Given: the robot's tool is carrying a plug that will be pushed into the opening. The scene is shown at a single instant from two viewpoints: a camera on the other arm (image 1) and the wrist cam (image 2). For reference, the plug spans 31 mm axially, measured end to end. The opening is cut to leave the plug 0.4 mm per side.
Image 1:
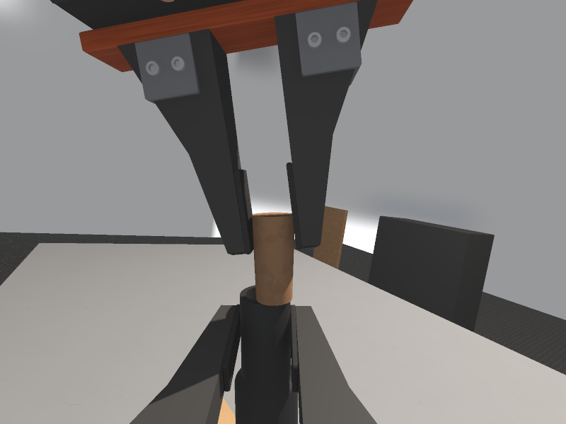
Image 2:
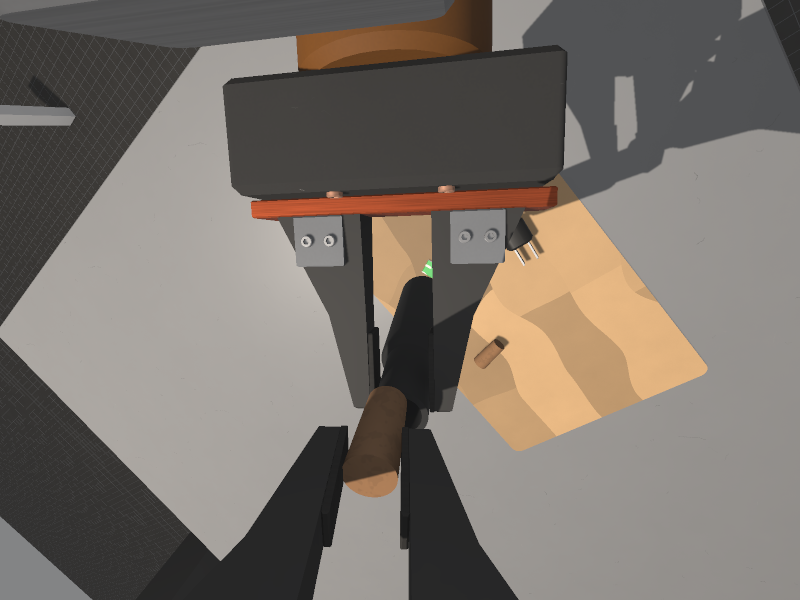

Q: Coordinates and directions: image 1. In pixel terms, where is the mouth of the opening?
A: [265, 293]
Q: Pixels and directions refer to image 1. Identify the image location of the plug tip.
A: [274, 297]
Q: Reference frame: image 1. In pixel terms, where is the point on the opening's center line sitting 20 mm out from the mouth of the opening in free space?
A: [264, 242]
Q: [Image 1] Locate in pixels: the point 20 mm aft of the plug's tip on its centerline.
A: [273, 244]
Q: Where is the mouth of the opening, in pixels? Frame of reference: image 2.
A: [399, 415]
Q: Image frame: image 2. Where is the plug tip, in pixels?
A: [387, 402]
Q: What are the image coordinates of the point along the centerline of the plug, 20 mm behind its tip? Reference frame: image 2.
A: [376, 446]
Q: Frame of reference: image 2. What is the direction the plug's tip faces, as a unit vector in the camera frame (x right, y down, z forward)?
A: [0.13, -0.39, 0.91]
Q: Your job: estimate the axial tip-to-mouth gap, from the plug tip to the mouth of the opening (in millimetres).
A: 0.6
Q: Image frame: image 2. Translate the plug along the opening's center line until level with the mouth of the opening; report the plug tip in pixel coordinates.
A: [387, 401]
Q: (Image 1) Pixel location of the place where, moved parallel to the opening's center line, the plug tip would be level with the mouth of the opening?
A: [274, 299]
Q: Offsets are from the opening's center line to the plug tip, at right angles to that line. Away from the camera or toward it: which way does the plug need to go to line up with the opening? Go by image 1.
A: away
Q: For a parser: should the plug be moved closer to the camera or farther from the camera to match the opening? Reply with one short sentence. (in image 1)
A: It should be moved farther from the camera.
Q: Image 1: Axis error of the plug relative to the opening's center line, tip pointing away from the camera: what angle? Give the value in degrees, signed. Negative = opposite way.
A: 0
